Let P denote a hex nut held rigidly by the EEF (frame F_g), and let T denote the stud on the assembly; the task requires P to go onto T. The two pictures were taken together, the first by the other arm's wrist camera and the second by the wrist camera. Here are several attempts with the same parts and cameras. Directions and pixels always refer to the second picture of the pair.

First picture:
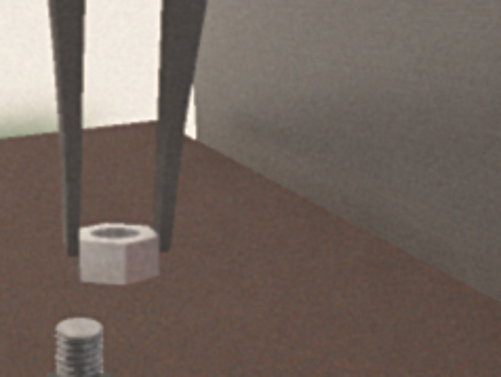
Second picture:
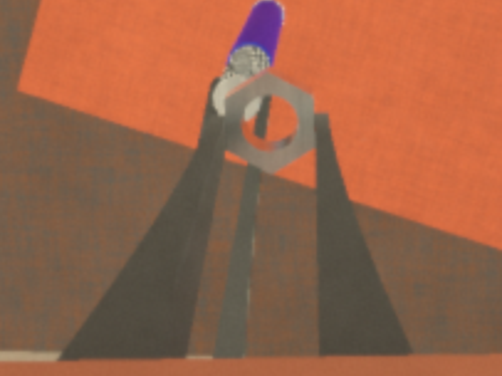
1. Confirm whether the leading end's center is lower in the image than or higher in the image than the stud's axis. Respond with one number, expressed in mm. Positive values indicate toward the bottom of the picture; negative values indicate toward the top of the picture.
0.2
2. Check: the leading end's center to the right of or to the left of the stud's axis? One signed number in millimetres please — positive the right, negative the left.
7.5
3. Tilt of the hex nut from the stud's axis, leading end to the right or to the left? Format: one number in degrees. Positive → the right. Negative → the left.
0.2
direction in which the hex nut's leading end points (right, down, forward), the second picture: [0.02, -0.01, 1.00]

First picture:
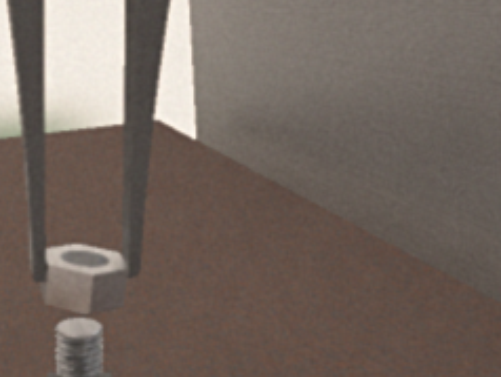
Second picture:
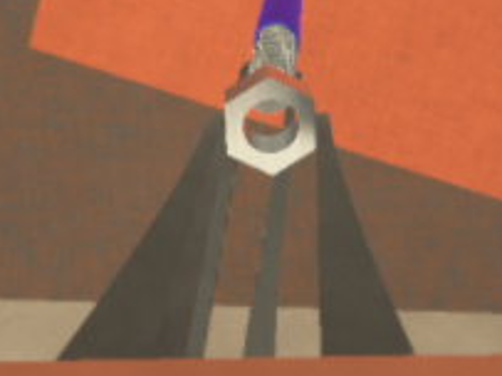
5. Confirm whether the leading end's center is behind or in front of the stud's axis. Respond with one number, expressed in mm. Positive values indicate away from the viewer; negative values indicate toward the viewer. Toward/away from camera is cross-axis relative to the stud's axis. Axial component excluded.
1.8
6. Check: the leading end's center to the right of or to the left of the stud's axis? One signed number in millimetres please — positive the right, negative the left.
0.3
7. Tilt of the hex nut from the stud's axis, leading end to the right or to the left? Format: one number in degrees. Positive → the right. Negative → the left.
-6.1
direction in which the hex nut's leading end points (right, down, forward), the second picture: [-0.09, -0.17, 0.98]

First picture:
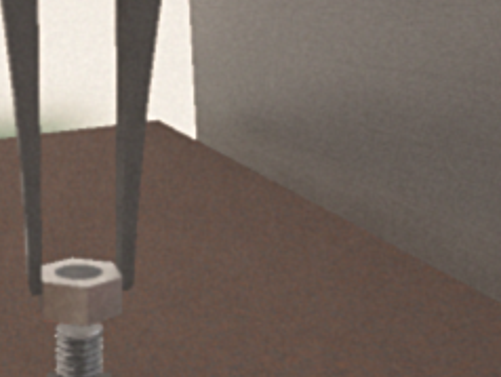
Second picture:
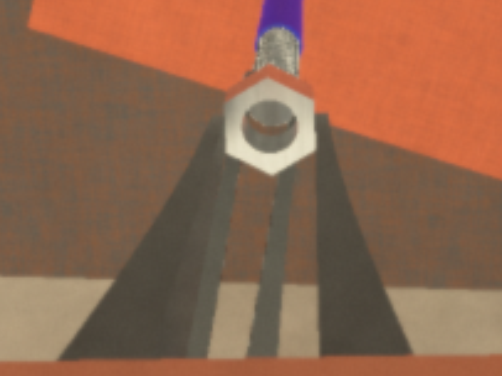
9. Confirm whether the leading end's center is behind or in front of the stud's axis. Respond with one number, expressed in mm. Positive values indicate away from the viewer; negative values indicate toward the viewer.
0.0
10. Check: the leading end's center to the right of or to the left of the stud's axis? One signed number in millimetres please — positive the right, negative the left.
0.0
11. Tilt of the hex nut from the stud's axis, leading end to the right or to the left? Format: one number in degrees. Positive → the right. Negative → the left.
0.0
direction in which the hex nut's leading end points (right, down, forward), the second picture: [0.01, -0.18, 0.98]

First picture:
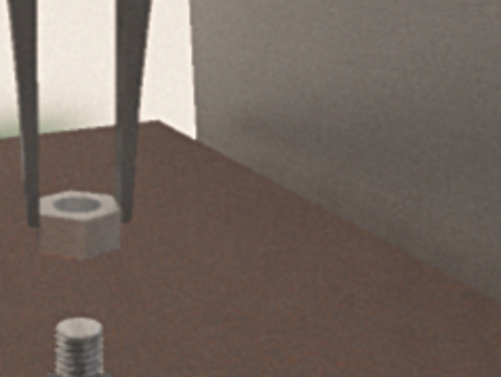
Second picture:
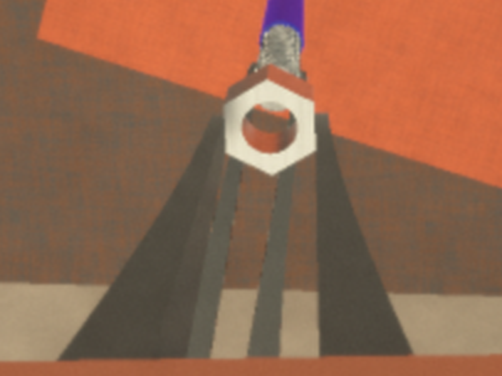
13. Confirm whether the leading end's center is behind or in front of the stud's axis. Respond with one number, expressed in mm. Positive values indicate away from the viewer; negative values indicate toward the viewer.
-1.8
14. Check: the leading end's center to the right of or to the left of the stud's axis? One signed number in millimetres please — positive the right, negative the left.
-0.4
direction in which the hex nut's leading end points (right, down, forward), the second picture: [0.02, -0.24, 0.97]
